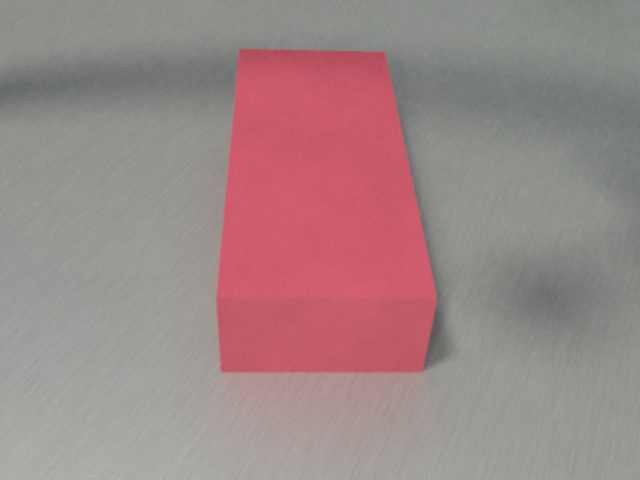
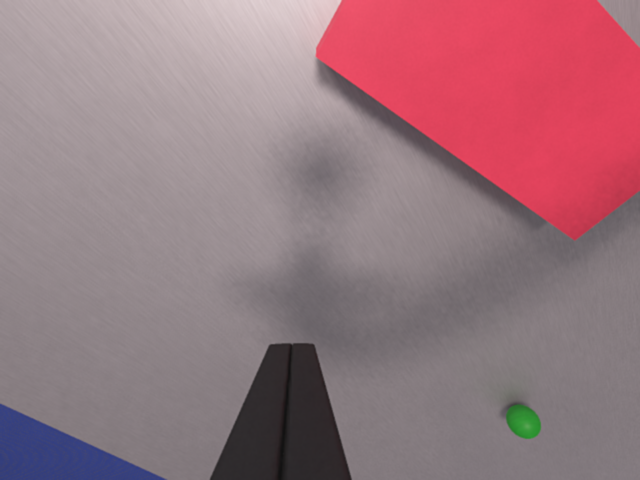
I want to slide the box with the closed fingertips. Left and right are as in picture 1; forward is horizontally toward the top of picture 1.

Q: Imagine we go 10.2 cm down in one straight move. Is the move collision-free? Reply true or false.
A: true
